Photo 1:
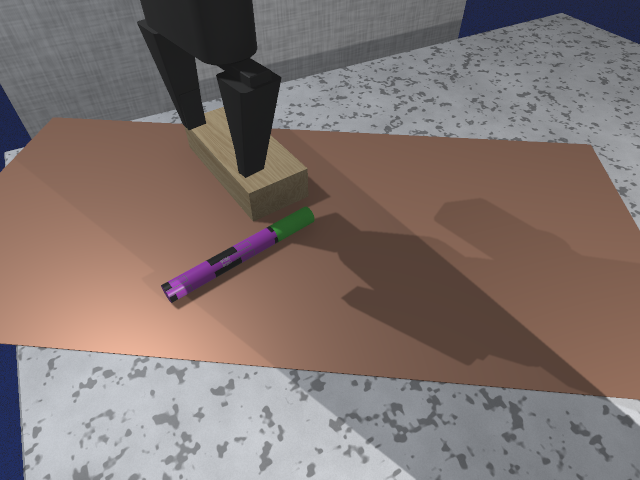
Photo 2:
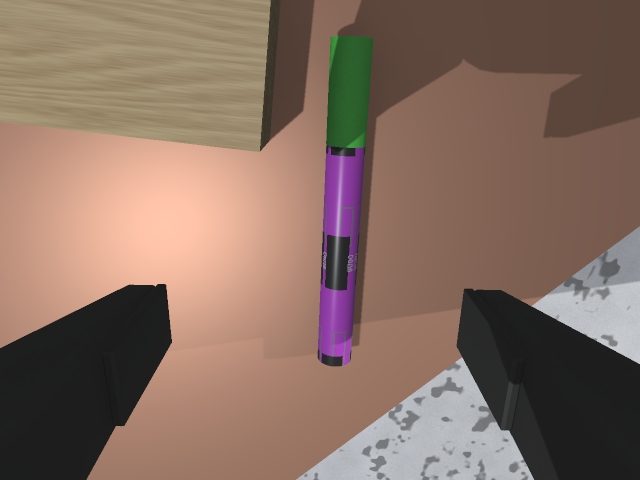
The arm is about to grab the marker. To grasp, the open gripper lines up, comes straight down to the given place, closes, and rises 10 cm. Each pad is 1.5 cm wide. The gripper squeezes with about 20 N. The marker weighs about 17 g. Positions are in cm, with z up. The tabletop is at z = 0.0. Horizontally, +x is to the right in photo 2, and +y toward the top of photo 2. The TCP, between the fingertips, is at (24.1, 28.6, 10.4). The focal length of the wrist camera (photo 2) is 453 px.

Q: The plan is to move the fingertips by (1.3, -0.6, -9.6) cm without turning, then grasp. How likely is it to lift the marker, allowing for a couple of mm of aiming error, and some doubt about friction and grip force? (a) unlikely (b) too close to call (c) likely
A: b
